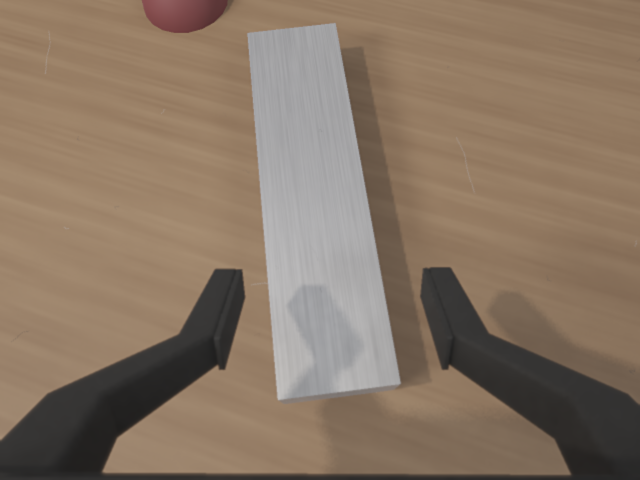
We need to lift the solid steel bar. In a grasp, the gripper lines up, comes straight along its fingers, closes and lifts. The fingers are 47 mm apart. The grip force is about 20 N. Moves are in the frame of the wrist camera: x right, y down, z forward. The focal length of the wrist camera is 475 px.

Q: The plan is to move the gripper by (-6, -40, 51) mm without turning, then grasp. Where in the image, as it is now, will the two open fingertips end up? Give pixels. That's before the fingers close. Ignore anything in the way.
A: (248, 164) and (374, 162)

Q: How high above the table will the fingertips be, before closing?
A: 16 mm

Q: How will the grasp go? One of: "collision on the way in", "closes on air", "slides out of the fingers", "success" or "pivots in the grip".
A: success
